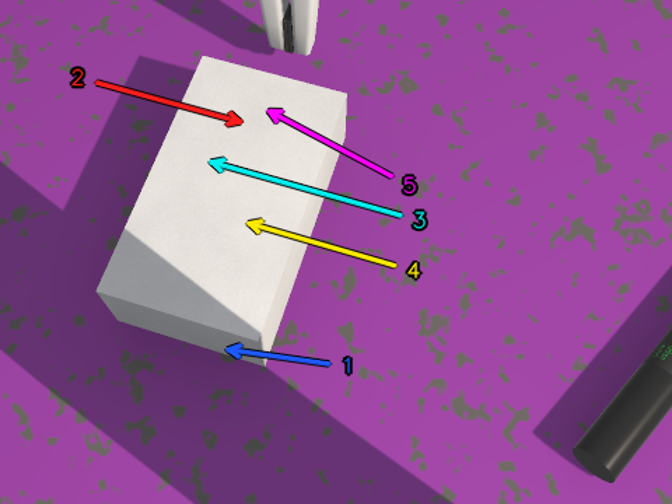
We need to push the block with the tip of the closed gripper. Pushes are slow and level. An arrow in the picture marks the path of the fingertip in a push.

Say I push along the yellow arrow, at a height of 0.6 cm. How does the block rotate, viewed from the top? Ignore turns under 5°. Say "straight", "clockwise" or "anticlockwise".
straight
